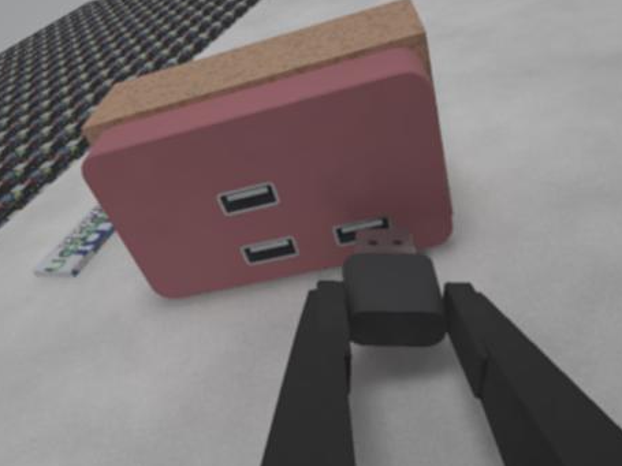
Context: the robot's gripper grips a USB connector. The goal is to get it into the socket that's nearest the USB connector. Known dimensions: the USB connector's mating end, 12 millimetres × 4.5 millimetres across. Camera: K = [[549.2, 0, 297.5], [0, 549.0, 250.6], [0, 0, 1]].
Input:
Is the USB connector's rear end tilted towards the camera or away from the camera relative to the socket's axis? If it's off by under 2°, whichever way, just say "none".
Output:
towards

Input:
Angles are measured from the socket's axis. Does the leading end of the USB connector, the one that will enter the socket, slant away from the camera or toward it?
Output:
away

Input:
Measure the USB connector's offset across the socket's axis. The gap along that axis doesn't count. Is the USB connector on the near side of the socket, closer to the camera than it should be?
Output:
Yes

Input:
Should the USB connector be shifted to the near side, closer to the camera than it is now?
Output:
No

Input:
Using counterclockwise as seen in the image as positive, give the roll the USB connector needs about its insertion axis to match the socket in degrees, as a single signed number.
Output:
16

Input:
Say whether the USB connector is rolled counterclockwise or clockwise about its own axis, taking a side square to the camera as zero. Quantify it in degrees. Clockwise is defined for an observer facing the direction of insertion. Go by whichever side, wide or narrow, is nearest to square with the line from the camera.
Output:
12° clockwise

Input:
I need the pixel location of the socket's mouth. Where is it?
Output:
(363, 231)

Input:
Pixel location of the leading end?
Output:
(382, 236)

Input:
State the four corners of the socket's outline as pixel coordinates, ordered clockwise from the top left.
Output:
(334, 228), (387, 217), (390, 233), (339, 244)

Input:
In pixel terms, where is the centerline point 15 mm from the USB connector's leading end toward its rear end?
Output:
(388, 278)

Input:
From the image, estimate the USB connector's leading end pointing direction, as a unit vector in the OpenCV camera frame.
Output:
[0.04, -0.58, 0.81]

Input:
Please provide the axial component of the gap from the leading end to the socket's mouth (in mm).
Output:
6.0

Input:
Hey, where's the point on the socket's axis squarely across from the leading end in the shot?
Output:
(364, 246)

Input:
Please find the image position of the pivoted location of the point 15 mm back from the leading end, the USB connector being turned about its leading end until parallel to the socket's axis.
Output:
(388, 281)

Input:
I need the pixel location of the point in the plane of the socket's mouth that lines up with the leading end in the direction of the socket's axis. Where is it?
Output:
(380, 221)
